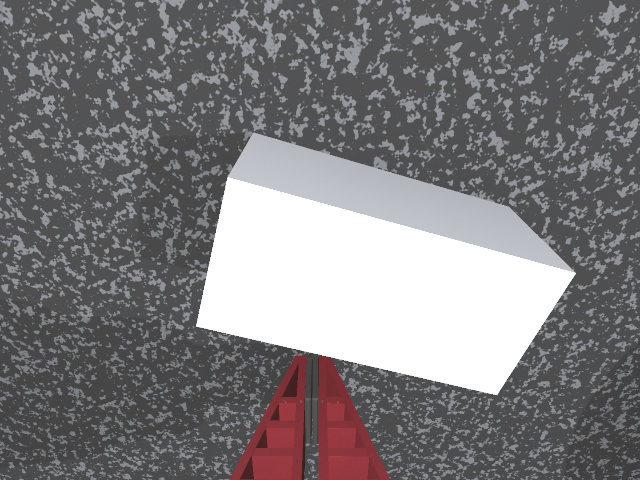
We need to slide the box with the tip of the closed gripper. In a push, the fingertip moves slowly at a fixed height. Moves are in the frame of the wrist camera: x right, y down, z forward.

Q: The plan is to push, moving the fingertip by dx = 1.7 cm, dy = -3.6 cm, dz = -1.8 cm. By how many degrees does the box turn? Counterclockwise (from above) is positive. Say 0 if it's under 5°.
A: 16
